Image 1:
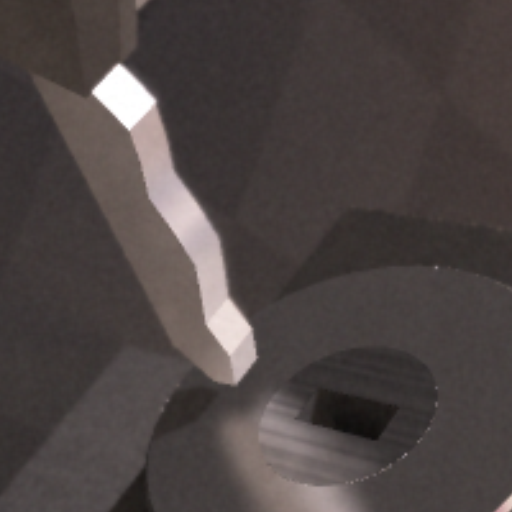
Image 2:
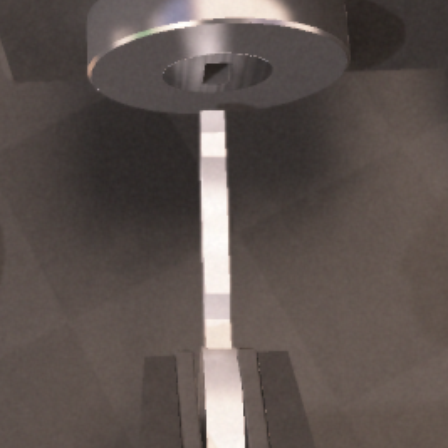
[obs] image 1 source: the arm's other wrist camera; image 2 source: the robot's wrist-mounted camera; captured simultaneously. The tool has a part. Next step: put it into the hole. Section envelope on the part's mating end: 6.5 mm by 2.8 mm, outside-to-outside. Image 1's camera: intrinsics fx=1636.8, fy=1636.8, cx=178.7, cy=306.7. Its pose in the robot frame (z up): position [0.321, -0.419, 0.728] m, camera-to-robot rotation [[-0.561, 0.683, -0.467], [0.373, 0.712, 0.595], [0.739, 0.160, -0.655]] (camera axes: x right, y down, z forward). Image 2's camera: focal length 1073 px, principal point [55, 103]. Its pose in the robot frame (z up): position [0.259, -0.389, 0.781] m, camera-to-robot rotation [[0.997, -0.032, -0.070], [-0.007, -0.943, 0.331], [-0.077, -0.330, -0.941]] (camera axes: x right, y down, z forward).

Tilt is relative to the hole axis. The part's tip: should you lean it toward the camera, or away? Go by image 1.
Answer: away
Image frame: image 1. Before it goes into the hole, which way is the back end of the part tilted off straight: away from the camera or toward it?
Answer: The back end is tilted 2.7° away from the camera.
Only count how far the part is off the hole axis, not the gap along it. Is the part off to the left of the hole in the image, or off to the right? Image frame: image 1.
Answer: It's off to the left.
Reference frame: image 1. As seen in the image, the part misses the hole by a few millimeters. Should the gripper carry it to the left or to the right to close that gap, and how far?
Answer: To the right, 5 mm
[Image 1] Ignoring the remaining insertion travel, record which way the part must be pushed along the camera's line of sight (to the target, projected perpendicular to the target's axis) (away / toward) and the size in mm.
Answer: Toward, 7 mm
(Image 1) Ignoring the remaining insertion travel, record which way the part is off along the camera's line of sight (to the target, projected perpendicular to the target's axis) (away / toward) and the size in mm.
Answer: Away, 7 mm
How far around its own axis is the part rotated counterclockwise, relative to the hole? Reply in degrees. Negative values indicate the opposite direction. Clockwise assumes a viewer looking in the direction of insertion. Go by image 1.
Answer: 1.1
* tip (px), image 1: [235, 369]
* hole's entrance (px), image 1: [346, 414]
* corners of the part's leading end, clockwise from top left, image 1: [235, 354], [257, 358], [235, 385], [214, 381]
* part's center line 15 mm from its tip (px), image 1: [151, 202]
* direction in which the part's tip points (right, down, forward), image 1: [0.38, 0.74, 0.56]
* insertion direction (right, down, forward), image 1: [0.37, 0.71, 0.59]
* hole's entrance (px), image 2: [217, 73]
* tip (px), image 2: [212, 112]
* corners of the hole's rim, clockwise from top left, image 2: [205, 63], [233, 62], [228, 83], [202, 84]
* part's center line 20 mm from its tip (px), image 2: [216, 277]
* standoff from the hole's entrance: 2 mm
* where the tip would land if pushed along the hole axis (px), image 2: [211, 99]
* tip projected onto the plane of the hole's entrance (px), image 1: [244, 386]
